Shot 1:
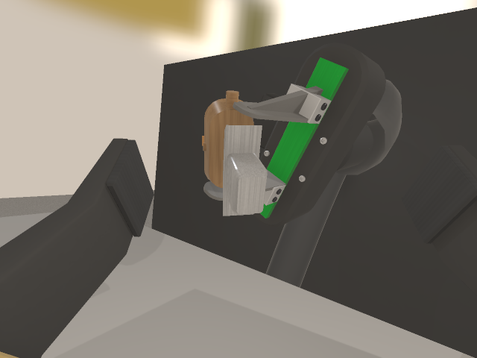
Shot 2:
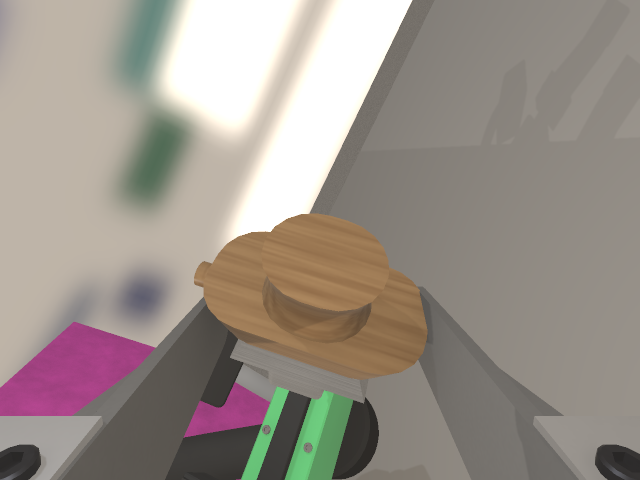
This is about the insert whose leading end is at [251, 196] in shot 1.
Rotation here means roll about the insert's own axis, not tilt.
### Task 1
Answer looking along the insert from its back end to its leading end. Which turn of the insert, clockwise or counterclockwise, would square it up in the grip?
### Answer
counterclockwise
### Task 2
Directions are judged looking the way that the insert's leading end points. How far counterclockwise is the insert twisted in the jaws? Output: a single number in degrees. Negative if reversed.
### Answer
-16
